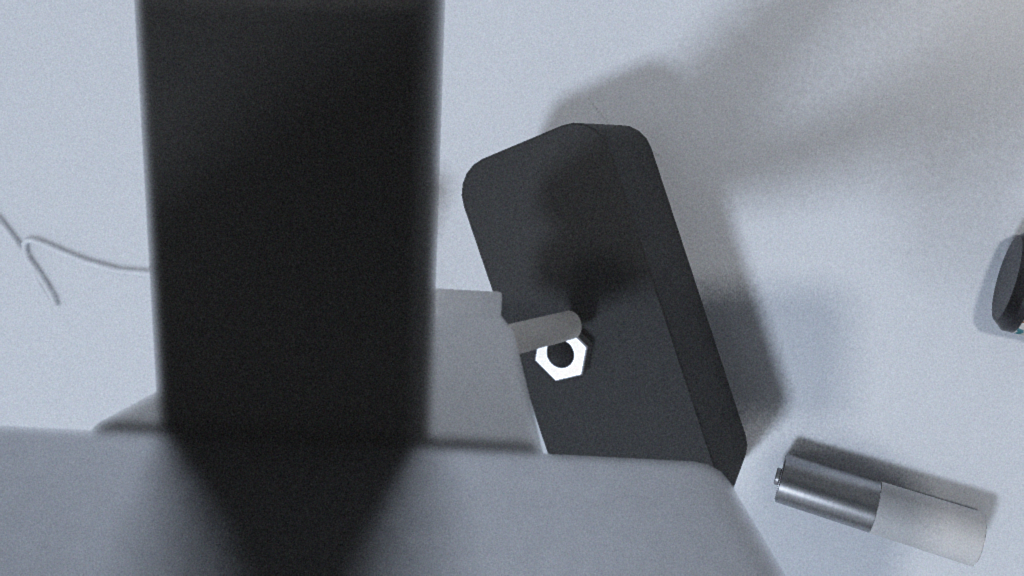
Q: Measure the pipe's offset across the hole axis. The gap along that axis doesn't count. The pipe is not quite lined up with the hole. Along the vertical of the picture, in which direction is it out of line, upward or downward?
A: Upward

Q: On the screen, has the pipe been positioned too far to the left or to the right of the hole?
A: It has been positioned too far to the right.

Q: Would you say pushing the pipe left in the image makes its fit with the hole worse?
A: No

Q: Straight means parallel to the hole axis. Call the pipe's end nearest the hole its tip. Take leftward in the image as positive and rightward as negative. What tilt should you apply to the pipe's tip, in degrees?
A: 19°

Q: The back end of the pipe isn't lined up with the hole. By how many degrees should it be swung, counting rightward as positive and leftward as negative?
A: +19°
